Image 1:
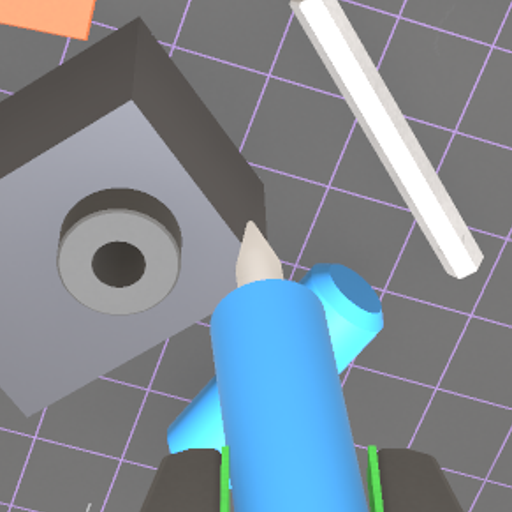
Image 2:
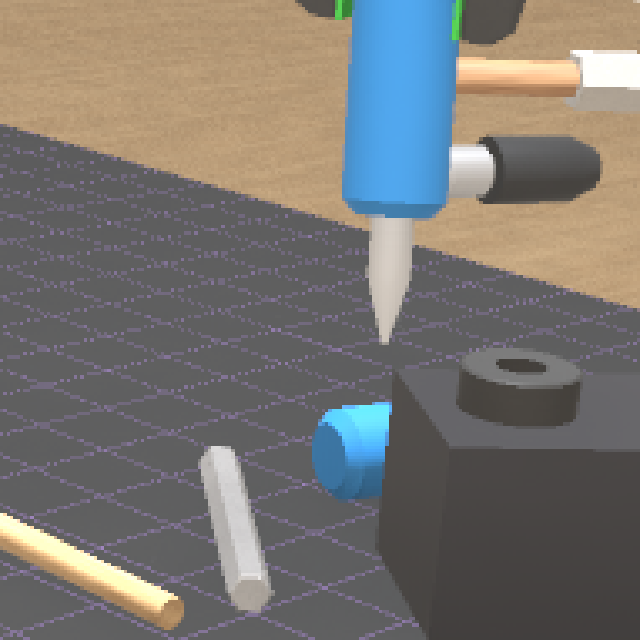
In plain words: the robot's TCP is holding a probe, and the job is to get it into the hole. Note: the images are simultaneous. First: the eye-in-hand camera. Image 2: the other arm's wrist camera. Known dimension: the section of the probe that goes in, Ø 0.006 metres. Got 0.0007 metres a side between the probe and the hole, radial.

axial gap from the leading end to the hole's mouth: 1.6 mm
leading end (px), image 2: (384, 343)
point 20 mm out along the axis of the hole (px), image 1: (111, 349)
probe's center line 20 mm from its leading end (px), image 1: (268, 327)
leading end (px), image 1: (250, 223)
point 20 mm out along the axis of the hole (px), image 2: (539, 222)

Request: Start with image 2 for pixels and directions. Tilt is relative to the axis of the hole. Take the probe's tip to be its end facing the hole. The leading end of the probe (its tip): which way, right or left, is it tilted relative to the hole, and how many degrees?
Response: Right, 2°

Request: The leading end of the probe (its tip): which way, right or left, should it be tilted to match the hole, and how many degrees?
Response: Left, 2°

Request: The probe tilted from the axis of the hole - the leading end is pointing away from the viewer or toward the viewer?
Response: toward

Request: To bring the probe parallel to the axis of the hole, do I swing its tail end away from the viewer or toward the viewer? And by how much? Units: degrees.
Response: 11° toward
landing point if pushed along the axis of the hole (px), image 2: (383, 354)
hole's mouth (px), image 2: (521, 365)
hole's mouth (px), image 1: (118, 264)
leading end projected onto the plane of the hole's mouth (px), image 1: (250, 217)

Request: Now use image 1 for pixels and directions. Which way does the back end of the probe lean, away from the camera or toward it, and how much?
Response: Away from the camera, 9 degrees.

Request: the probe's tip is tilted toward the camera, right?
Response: yes
